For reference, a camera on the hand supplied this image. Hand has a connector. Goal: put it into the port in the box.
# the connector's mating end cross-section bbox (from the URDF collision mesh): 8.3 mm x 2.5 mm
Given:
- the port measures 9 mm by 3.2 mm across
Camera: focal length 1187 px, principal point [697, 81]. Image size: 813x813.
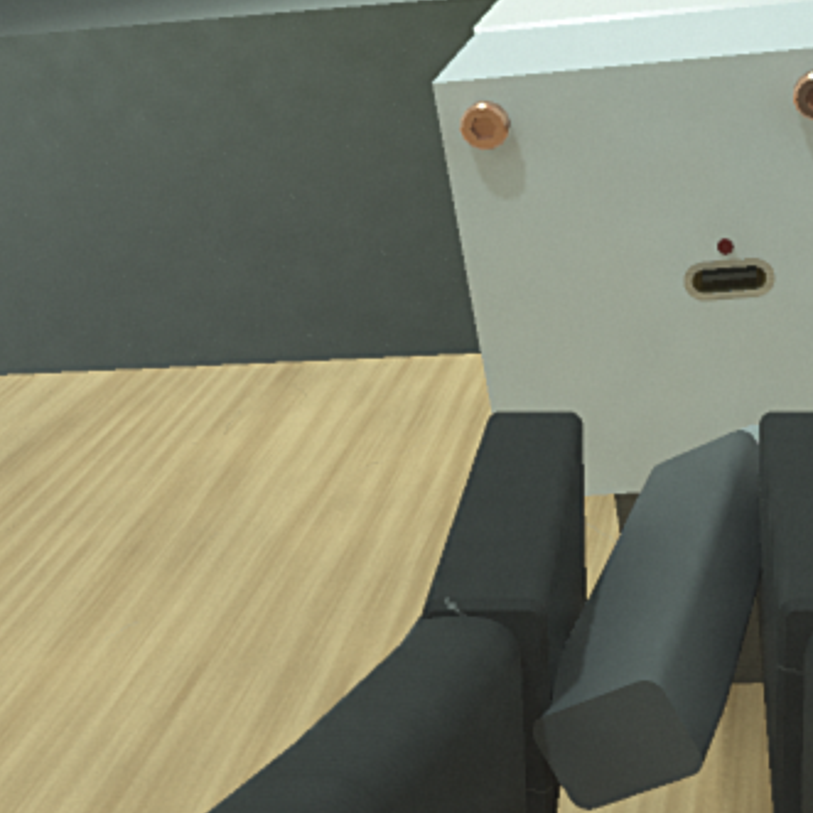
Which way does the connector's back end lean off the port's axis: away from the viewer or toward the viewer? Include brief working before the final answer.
Tip at [731, 445]
30 mm back along its center line: [659, 633]
If it were straight, that would be at [725, 671]
The difference has a component of 28.8 px toward the viewer
At about 10.58 px/mm, that's 28.8 / 10.58 = 2.7 mm
Its back end leans asin(2.7 / 30) = 5° that way, so its tip points away from the viewer
So: toward
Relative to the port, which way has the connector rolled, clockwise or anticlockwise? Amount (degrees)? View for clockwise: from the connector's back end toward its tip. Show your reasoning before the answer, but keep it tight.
Across its tip, its midline runs from [725, 434] to [737, 455]
Matched to the port, that would run from [730, 433] to [732, 456]
So it's rolled about 24° anticlockwise
So: anticlockwise, 24°
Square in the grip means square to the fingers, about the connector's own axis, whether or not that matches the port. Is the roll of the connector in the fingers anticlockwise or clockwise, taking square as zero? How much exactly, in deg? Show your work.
Across its tip, its midline runs from [725, 434] to [737, 455]
Square in the fingers, that would run from [731, 433] to [731, 456]
So it's rolled about 30° anticlockwise
So: anticlockwise, 30°
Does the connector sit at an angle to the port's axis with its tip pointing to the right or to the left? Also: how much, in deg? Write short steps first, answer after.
Tip at [731, 445]
30 mm back along its center line: [659, 633]
If it were straight, that would be at [725, 671]
The difference has a component of 67.5 px to the left
At about 12.94 px/mm, that's 67.5 / 12.94 = 5.2 mm
Its back end leans asin(5.2 / 30) = 10° that way, so its tip points to the right
So: right, 10°
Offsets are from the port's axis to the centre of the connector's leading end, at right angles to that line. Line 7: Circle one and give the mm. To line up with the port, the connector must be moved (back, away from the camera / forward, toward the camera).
Forward, toward the camera, 6.0 mm
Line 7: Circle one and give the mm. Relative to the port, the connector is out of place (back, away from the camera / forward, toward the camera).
Back, away from the camera, 6.0 mm
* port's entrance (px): [729, 279]
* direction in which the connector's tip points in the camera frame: [0.21, -0.19, 0.96]
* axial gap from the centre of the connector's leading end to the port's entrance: 25.3 mm
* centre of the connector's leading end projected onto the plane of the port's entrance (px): [734, 324]
